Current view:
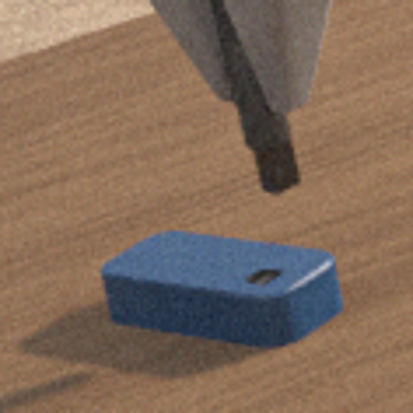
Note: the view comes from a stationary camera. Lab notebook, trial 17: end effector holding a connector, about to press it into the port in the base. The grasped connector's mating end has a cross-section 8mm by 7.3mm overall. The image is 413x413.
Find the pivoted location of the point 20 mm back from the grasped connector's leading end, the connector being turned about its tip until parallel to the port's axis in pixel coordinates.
[264, 110]

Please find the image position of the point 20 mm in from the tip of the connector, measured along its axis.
[262, 111]

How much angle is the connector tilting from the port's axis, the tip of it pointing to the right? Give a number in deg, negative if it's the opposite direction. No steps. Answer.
2

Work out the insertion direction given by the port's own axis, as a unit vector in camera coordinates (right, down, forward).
[0.17, 0.91, 0.38]

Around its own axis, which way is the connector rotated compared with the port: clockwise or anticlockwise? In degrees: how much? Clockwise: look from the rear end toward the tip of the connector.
Hard to tell from this view: somewhere between 35° clockwise and 15° anticlockwise. A closer look or another angle would help.

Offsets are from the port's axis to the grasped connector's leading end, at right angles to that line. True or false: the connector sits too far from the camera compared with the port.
True

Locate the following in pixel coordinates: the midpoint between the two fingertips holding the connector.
[263, 102]

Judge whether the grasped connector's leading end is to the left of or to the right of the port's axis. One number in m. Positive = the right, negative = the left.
0.0082

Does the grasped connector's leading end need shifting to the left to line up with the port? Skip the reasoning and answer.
Yes

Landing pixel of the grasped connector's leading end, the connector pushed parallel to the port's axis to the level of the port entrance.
[293, 255]

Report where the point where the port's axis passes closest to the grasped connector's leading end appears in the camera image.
[249, 207]

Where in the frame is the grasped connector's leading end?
[279, 187]

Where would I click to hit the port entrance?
[263, 276]
